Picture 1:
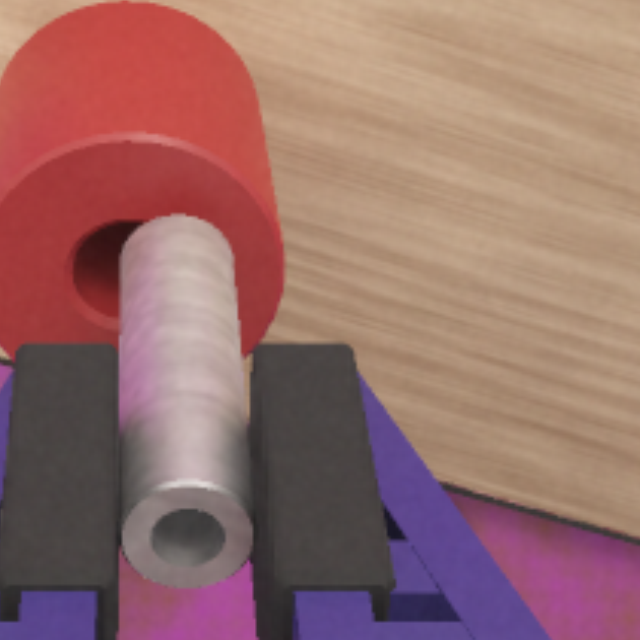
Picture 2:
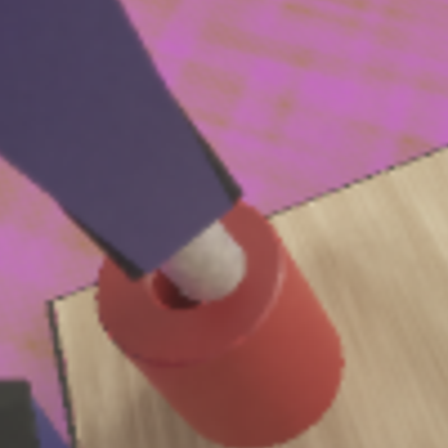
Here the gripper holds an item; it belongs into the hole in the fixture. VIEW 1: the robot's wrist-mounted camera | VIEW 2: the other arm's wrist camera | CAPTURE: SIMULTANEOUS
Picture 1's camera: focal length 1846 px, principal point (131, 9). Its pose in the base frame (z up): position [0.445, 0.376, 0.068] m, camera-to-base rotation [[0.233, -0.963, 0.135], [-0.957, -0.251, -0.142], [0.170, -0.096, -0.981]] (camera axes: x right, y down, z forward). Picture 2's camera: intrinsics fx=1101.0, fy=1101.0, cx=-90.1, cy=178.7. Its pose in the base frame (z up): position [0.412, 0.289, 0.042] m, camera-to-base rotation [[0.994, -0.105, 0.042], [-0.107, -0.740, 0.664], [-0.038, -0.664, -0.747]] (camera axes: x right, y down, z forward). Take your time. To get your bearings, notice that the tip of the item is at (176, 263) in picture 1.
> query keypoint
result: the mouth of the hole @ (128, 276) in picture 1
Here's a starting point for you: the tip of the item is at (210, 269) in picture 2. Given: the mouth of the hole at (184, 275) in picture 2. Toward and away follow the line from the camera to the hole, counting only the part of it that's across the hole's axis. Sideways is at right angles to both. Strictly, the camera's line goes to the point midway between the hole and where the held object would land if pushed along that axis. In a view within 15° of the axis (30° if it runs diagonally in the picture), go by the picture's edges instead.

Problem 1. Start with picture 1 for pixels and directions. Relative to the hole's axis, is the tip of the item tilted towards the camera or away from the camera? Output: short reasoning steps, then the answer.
Tip at (176, 263)
20 mm back along its center line: (184, 471)
If it were straight, that would be at (189, 456)
The difference has a component of 15.4 px away from the camera
At about 15.45 px/mm, that's 15.4 / 15.45 = 1.0 mm
Its rear end leans asin(1.0 / 20) = 3° that way, so its tip points towards the camera
=> Towards
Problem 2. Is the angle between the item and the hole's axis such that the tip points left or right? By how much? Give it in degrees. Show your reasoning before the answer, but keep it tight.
Tip at (176, 263)
20 mm back along its center line: (184, 471)
If it were straight, that would be at (189, 456)
The difference has a component of 4.5 px left
At about 18.71 px/mm, that's 4.5 / 18.71 = 0.2 mm
Its rear end leans asin(0.2 / 20) = 1° that way, so its tip points right
=> 1° right
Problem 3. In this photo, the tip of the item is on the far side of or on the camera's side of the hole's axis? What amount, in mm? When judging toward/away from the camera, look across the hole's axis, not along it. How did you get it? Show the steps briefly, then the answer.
Picture 1: tip at (176, 263), hole at (128, 276)
Picture 2: tip at (210, 269), hole at (184, 275)
Let g be the gap along the axis, d the offset away from picture 1's camera, and s the offset to the right in picture 1
s ≈ 3.1 mm
In picture 1 it looks -0.8 mm out along the axis: 0.52 g + 0.86 d - 0.02 s = -0.8
In picture 2 it looks -1.0 mm out along the axis: 0.59 g - 0.05 d - 0.8 s = -1.0
Solving: g = 2.3 mm, d = -2.3 mm
=> 2.3 mm to the camera's side
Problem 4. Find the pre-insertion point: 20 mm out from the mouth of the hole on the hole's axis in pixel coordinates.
(131, 465)
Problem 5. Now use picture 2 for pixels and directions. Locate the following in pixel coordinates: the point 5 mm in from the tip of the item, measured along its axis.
(189, 245)
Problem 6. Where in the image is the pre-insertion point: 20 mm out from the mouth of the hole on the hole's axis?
(104, 169)
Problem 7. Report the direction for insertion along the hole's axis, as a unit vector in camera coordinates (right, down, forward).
[0.53, 0.54, 0.65]
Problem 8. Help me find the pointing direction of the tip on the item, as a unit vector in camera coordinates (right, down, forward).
[0.57, 0.52, 0.64]
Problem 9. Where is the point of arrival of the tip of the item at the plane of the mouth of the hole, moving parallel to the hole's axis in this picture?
(218, 280)
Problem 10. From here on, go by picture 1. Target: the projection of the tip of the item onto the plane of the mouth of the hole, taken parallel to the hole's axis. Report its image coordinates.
(175, 244)
